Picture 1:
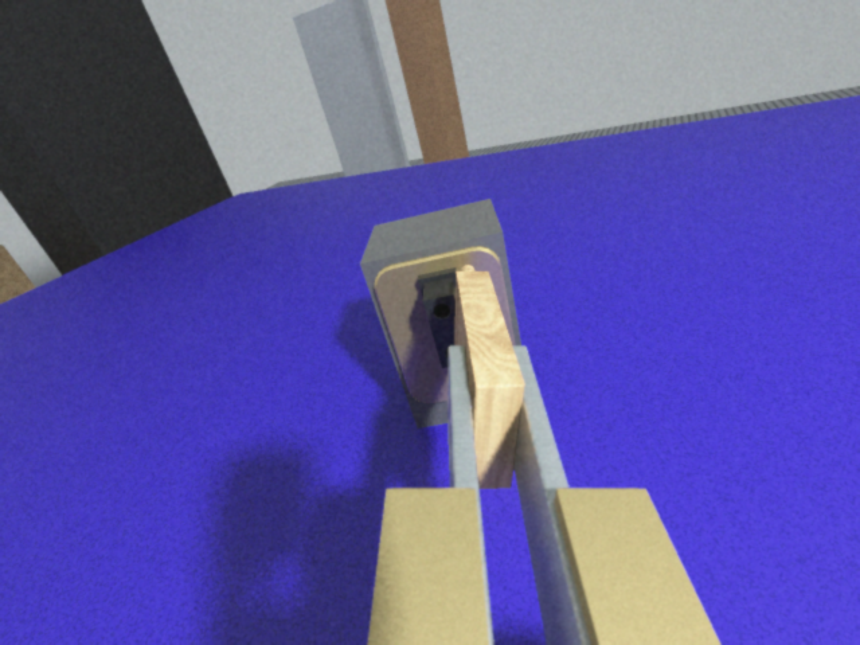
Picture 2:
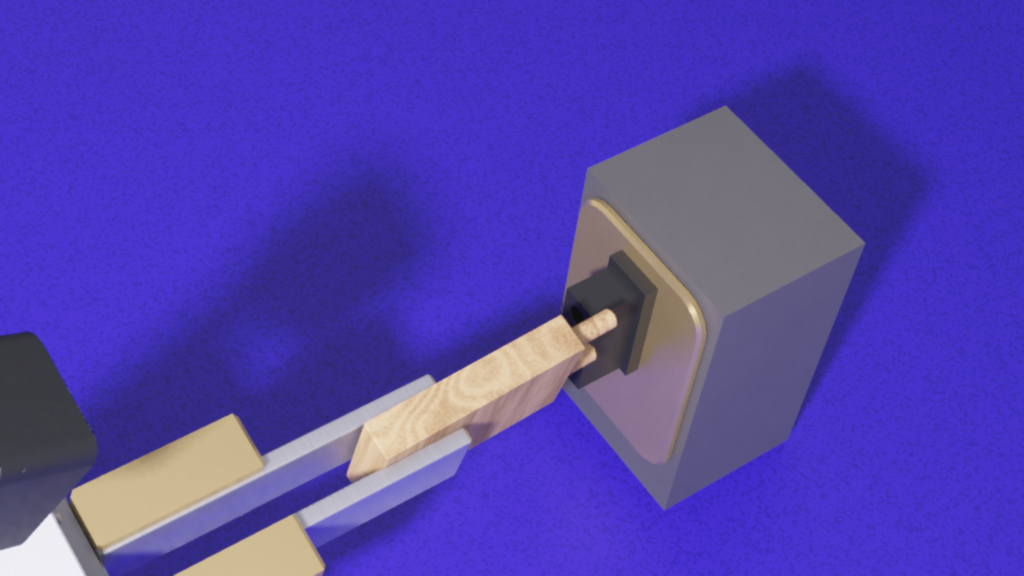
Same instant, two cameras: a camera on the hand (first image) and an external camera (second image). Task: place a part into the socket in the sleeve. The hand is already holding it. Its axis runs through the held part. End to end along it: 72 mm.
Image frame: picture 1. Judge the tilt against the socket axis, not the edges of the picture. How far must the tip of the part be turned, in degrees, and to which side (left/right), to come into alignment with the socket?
2 degrees, right

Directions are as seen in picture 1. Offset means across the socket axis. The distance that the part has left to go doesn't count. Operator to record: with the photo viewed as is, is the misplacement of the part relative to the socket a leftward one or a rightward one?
Rightward

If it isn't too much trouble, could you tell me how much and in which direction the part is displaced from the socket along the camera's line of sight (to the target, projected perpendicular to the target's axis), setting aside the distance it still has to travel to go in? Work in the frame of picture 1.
15.6 mm toward the camera

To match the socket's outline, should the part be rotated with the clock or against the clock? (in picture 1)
against

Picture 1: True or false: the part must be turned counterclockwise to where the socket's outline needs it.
True
